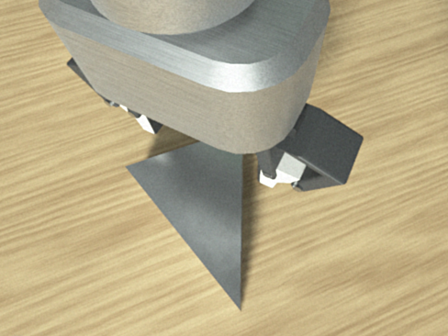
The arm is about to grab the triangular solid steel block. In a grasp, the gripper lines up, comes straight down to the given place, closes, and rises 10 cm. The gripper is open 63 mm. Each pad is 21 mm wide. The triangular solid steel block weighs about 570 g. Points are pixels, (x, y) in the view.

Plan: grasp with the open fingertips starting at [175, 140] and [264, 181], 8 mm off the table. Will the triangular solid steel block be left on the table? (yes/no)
yes
